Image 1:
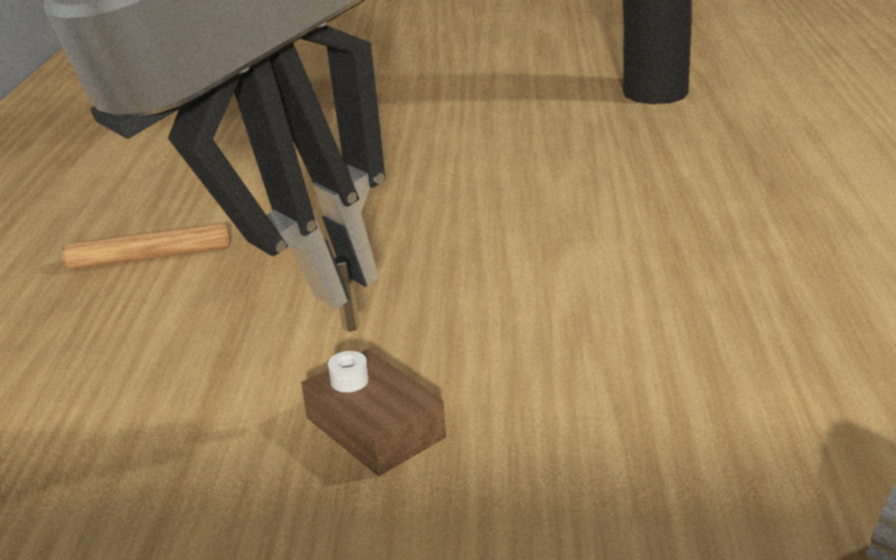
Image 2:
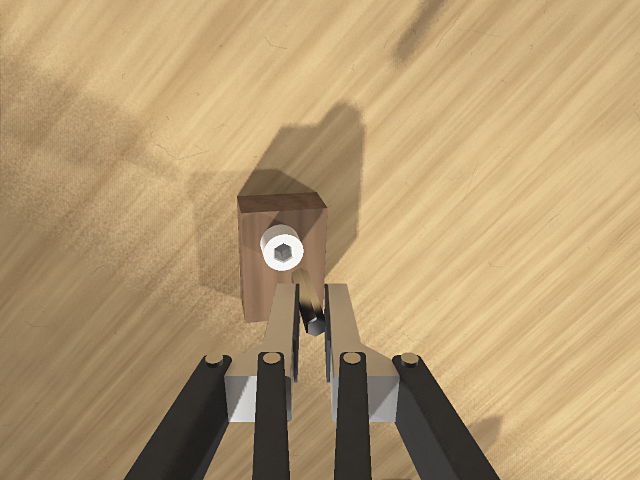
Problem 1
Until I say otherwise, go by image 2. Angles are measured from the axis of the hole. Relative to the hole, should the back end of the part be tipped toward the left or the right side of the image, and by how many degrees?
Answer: Toward the right side, 2 degrees

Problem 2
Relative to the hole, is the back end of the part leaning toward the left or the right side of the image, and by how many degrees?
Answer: Toward the left side, 2 degrees

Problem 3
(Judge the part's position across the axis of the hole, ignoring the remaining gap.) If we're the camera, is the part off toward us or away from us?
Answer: away from us

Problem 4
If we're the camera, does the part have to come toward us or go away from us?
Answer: toward us

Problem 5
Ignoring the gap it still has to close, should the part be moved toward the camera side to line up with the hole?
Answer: Yes

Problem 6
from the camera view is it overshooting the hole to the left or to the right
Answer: to the right
